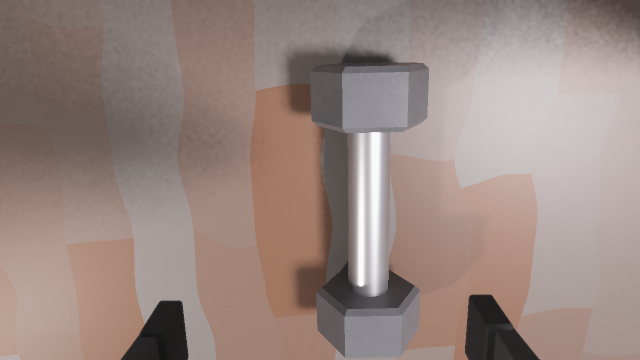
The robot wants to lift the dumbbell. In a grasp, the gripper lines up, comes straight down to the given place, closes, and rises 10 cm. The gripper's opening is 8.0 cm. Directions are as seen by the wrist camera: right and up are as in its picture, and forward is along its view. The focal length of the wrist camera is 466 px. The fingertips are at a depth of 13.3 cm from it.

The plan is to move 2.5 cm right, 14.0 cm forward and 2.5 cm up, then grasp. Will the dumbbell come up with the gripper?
Yes

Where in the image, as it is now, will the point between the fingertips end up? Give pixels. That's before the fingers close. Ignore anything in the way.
(366, 208)
